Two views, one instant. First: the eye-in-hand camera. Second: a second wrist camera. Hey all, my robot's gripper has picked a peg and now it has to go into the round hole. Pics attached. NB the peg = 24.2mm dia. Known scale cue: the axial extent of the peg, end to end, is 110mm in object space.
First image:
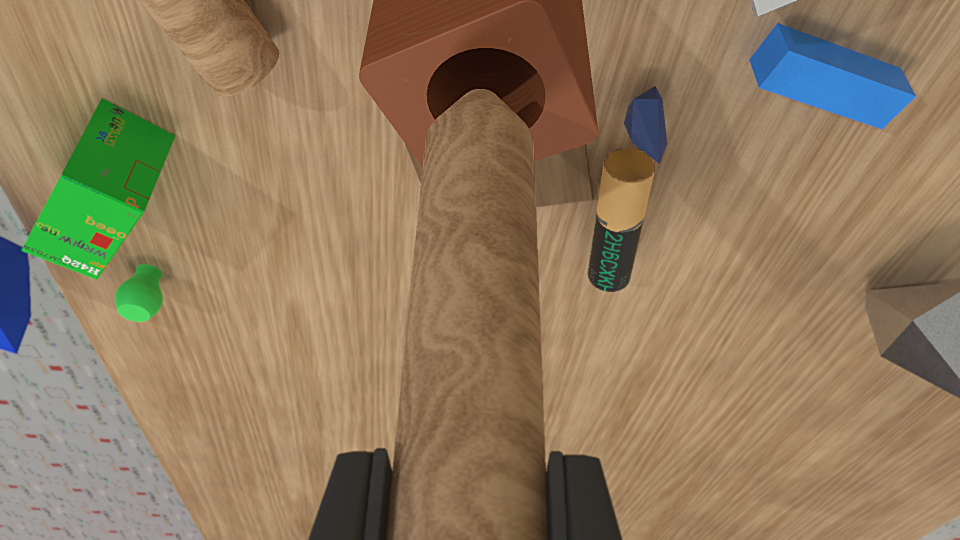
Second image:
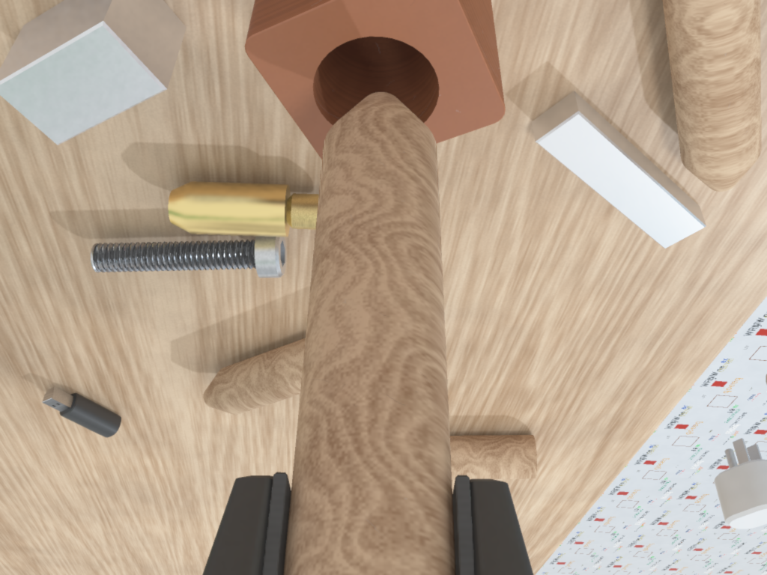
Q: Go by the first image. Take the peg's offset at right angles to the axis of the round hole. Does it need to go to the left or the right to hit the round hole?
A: right
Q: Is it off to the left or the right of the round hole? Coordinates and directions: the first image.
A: left
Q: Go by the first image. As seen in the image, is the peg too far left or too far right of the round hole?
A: Too far left
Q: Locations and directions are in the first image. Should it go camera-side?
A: No.
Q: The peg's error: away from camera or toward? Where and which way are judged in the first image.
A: Toward the camera.
